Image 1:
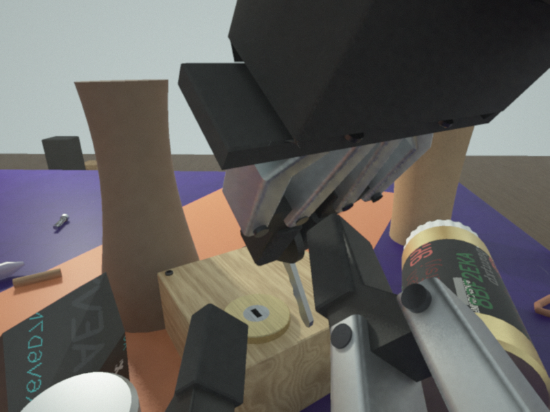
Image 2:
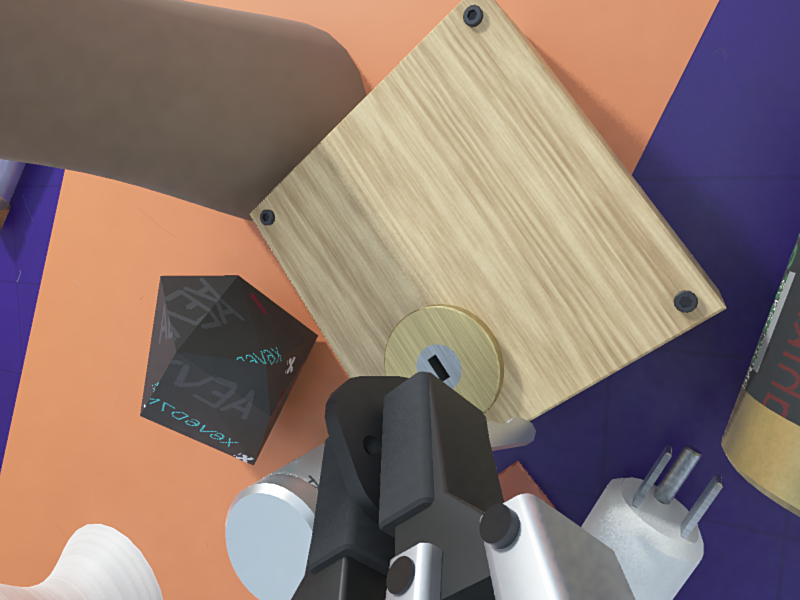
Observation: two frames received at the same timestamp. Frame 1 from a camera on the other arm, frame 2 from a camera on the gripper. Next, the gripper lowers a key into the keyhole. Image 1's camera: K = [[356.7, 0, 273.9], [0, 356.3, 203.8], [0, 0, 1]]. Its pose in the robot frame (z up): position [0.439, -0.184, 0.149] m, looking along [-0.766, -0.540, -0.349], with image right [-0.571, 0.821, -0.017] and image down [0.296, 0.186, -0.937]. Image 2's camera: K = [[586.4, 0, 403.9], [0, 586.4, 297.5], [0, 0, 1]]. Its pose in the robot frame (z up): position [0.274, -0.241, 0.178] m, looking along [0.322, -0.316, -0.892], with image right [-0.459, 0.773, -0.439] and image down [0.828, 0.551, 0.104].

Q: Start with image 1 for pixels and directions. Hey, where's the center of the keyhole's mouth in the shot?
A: (256, 313)

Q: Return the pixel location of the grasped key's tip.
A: (309, 325)

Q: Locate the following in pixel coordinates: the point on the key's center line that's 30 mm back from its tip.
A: (288, 261)

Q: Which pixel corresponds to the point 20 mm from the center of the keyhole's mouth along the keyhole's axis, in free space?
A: (254, 275)

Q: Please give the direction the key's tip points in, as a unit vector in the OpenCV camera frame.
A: [0.31, 0.94, 0.14]

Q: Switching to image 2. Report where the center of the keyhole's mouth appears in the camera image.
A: (438, 368)

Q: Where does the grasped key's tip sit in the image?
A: (530, 429)

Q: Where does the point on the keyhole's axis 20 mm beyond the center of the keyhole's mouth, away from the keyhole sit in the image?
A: (403, 387)

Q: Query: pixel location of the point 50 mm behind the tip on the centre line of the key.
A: (373, 449)

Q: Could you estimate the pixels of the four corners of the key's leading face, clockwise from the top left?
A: (524, 428), (532, 423), (536, 430), (528, 435)

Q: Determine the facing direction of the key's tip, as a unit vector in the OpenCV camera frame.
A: [0.69, 0.09, 0.72]

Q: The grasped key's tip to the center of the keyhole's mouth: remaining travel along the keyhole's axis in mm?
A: 3.0 mm

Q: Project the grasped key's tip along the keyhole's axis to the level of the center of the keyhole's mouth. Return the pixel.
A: (533, 425)

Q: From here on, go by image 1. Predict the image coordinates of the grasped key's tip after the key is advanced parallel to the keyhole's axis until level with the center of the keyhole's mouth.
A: (309, 331)

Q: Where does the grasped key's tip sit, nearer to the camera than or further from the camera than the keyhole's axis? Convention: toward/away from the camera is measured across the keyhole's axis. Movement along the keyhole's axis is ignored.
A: nearer

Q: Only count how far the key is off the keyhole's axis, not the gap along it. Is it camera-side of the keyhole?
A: Yes.

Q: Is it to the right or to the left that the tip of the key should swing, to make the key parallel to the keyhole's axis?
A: left

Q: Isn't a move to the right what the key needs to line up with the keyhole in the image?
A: No

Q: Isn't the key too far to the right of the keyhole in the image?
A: Yes

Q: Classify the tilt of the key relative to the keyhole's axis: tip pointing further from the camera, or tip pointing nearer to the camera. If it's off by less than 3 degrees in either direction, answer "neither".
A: nearer

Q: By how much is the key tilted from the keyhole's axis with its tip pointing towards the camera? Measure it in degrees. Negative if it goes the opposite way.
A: 12

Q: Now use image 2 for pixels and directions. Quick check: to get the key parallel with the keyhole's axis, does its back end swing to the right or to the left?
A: right

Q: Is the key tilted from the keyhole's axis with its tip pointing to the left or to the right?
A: right
